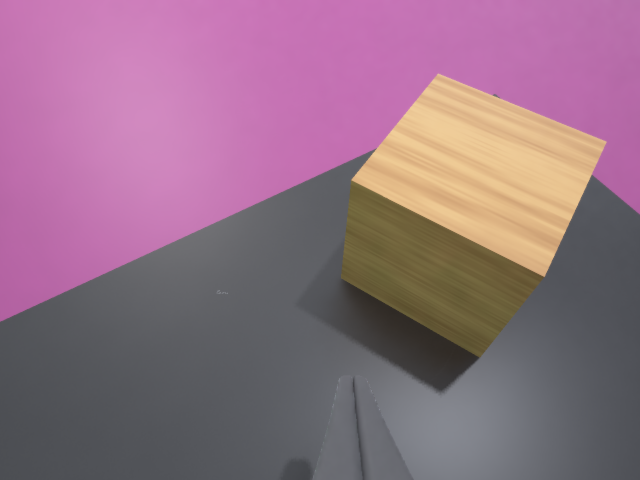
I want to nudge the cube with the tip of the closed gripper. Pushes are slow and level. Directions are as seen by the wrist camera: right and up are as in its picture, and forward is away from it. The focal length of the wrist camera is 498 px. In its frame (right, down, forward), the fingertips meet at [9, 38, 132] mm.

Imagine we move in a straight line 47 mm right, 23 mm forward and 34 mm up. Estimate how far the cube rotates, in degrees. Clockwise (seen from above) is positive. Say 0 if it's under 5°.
-14

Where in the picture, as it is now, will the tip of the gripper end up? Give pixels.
[499, 253]
